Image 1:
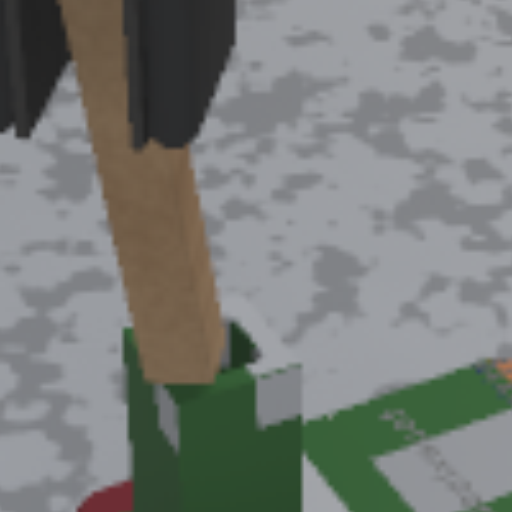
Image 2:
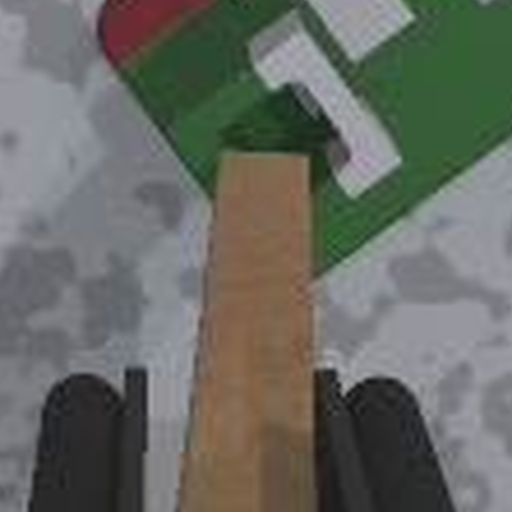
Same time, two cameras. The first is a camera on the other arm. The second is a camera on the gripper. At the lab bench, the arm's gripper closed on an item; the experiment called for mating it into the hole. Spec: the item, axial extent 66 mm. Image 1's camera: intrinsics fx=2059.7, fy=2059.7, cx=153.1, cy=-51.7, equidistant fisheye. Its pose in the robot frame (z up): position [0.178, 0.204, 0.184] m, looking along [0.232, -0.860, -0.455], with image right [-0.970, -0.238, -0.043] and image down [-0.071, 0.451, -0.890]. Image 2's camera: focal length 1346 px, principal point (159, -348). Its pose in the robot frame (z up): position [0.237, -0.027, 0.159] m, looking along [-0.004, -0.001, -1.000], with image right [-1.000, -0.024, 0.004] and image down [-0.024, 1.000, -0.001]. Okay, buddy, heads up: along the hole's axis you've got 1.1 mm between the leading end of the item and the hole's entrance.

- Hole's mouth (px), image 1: (210, 347)
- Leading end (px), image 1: (185, 358)
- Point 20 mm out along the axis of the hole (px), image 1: (205, 207)
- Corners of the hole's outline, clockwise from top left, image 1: (157, 336), (229, 314), (264, 357), (190, 381)
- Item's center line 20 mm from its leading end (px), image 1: (157, 226)
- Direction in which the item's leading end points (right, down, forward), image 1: [0.16, 0.85, 0.51]
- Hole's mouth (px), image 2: (285, 148)
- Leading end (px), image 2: (263, 195)
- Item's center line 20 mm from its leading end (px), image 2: (257, 322)
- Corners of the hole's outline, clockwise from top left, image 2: (214, 137), (296, 77), (356, 159), (274, 219)
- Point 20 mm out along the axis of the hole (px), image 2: (310, 243)
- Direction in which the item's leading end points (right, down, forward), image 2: [0.10, -0.09, 0.99]
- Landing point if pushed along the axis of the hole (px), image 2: (262, 191)
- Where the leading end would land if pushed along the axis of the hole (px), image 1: (185, 366)
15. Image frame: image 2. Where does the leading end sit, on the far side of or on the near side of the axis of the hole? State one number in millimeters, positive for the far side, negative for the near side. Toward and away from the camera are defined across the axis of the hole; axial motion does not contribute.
3.3
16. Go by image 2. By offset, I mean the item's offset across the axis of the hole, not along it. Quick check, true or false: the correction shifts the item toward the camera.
True
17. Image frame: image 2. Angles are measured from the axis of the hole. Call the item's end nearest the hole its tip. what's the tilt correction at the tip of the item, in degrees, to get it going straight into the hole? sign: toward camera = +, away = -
-4°
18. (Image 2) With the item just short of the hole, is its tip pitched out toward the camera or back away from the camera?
Out toward the camera
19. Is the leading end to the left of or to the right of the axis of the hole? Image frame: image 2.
Left
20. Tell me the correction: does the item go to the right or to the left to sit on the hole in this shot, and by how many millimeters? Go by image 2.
To the right, 2.9 millimeters
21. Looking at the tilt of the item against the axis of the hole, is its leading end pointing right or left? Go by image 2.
Right
